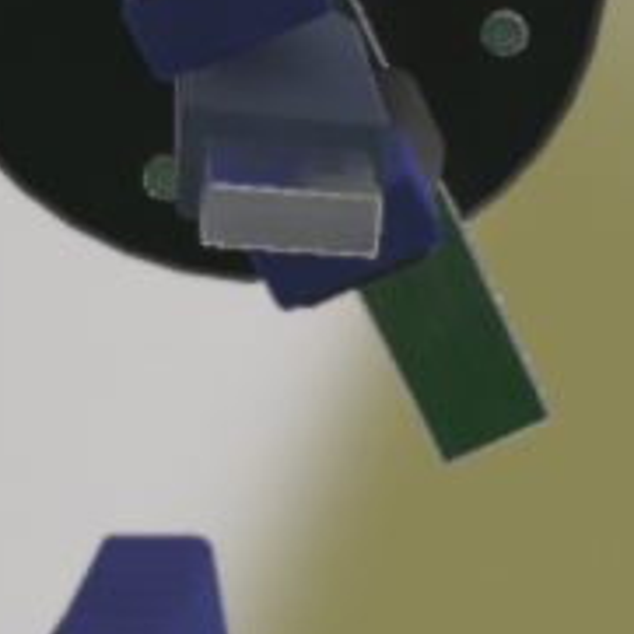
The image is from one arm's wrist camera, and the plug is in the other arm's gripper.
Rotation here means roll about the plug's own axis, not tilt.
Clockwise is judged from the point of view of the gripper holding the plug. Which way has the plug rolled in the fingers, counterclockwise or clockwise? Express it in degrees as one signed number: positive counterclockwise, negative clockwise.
30
